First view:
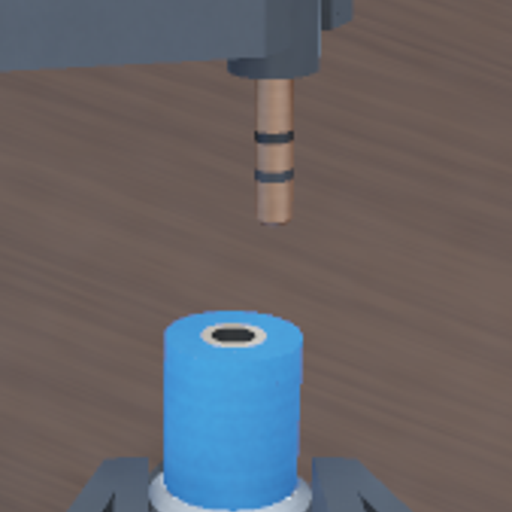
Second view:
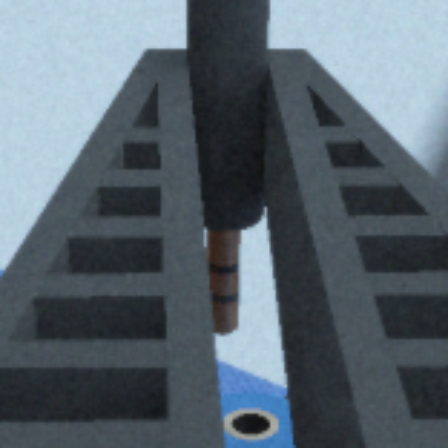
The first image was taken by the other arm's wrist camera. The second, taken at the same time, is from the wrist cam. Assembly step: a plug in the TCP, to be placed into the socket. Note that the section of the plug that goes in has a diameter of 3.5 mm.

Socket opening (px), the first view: [233, 335]
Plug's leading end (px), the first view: [273, 222]
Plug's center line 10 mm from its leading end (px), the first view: [273, 114]
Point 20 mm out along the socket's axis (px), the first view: [238, 123]
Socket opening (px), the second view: [251, 424]
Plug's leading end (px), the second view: [222, 329]
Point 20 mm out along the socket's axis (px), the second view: [252, 259]
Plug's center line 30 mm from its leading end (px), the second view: [227, 71]
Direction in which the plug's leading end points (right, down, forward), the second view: [0.00, 0.92, 0.38]
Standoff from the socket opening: 10.5 mm
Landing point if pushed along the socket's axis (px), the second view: [221, 413]
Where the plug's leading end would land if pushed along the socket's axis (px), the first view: [270, 330]

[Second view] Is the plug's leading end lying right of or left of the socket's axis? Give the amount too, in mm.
Left, 3.2 mm

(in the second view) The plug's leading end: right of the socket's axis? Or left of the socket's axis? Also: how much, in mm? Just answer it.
Left, 3.2 mm

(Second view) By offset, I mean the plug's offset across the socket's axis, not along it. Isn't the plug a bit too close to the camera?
No

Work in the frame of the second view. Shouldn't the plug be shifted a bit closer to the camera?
Yes

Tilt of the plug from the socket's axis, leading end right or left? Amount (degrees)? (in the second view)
Left, 1°

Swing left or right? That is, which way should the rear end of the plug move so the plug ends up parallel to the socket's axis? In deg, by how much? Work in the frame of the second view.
Left, 1°

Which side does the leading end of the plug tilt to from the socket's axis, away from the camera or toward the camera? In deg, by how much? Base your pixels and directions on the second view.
Away, 2°

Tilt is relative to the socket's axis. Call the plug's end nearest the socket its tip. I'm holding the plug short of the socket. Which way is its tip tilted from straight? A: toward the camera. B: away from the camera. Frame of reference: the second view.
B
